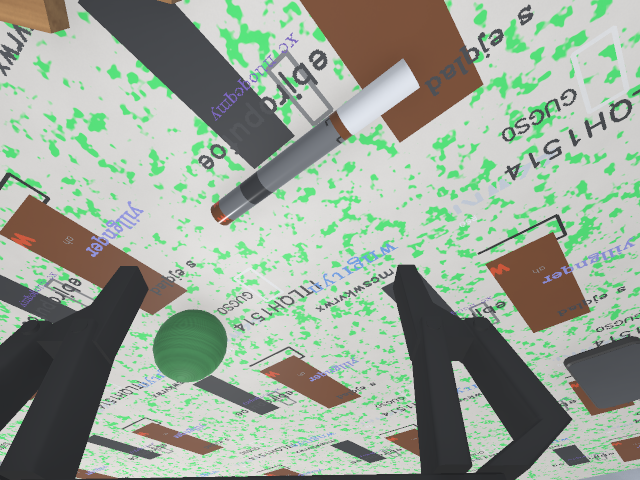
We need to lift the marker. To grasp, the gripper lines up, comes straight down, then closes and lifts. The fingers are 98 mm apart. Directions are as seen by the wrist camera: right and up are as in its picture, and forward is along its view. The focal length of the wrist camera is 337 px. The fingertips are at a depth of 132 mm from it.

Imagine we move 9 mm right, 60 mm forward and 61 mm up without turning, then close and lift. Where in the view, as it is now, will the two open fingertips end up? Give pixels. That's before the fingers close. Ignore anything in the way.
(215, 158) and (388, 158)

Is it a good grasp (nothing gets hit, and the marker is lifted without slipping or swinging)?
No

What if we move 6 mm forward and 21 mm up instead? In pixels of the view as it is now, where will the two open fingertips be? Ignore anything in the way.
(150, 223) and (392, 223)

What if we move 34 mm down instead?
(142, 365) and (393, 363)

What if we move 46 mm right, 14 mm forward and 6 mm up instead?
(266, 260) and (492, 259)

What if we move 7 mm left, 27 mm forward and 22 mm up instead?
(159, 223) and (368, 223)

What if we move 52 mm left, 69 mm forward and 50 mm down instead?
(116, 348) and (282, 347)

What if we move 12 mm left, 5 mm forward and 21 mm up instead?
(121, 223) and (363, 223)

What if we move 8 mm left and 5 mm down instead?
(123, 289) and (375, 288)

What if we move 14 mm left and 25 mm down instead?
(107, 341) and (359, 339)
